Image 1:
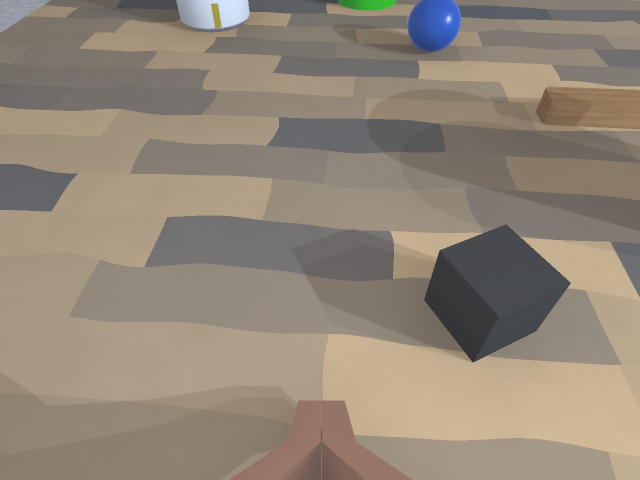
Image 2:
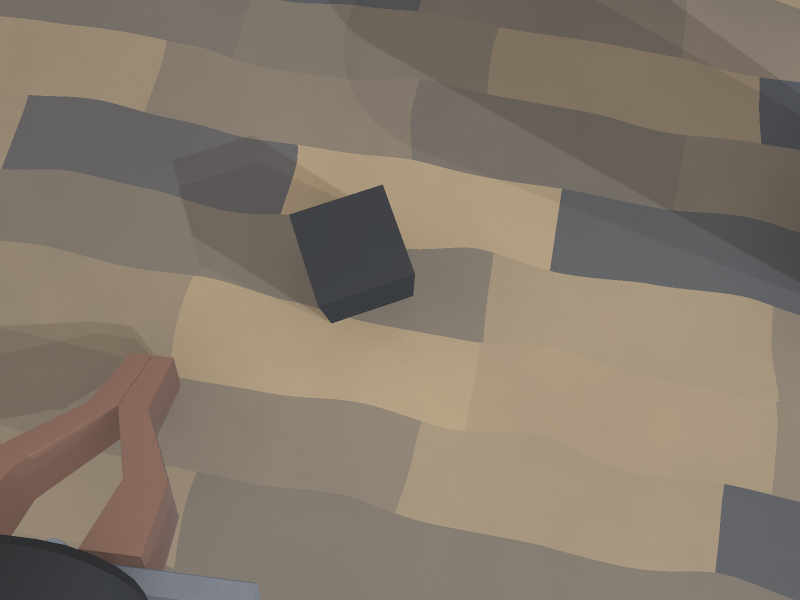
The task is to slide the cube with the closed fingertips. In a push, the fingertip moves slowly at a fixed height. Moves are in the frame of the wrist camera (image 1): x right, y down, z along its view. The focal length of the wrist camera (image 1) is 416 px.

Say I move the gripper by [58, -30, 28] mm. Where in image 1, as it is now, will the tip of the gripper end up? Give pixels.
[464, 315]

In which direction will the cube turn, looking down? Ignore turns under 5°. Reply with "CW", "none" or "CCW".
none
